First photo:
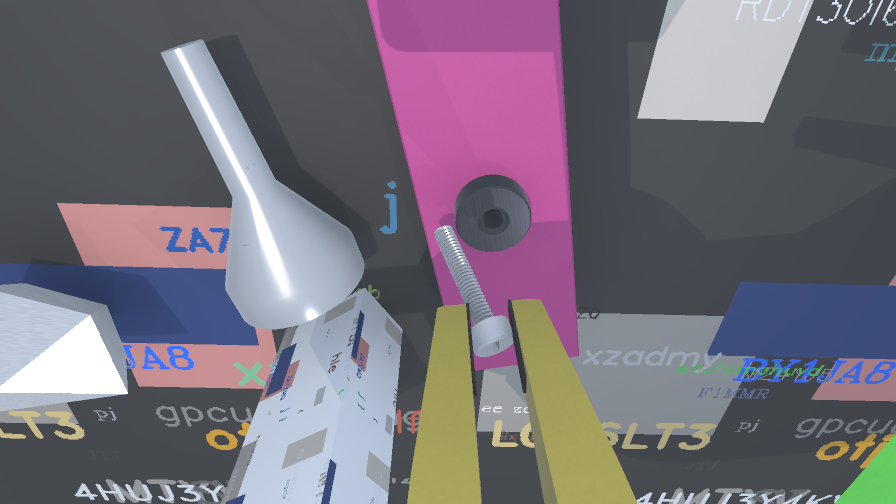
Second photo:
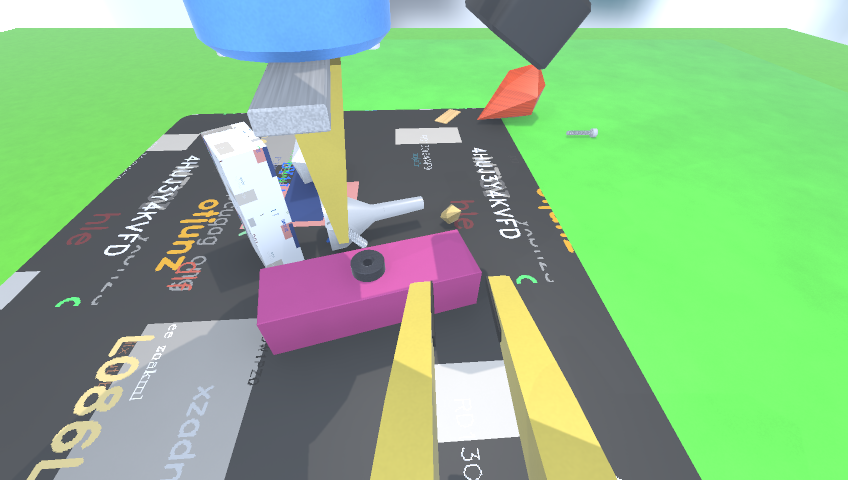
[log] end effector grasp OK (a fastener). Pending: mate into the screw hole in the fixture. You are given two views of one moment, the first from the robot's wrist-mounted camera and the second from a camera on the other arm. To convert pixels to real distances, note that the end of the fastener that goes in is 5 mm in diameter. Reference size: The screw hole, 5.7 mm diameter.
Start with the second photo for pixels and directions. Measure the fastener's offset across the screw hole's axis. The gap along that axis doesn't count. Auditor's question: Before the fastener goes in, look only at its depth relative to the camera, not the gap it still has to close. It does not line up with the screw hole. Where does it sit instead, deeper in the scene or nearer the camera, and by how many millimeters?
Deeper in the scene, 12.6 mm
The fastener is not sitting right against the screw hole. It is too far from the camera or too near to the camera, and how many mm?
Too far from the camera, by 12.6 mm.
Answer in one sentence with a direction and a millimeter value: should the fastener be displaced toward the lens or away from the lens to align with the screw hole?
It should be displaced 12.6 mm toward the lens.
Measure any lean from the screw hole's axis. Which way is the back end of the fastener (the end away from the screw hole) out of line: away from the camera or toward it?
Toward it
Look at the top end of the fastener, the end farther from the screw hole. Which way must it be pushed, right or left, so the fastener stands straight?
Right
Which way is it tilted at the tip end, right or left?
right
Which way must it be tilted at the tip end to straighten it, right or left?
left
